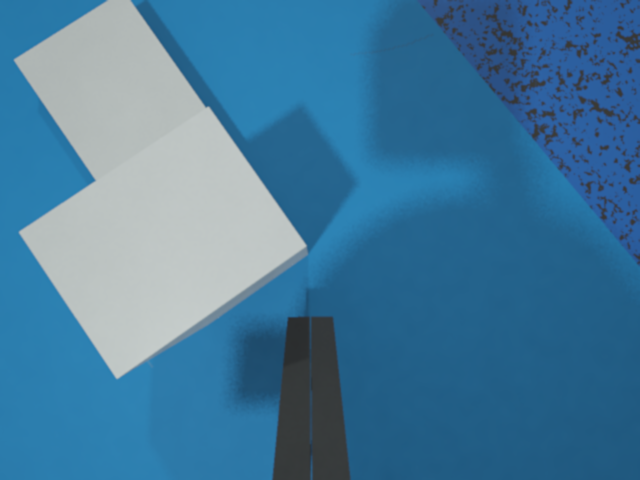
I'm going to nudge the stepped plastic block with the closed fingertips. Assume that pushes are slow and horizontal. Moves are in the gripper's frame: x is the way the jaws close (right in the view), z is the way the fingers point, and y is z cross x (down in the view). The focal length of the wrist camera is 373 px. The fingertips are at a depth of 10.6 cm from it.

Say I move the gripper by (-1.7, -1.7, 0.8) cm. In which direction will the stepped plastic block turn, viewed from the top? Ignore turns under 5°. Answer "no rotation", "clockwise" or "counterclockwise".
no rotation
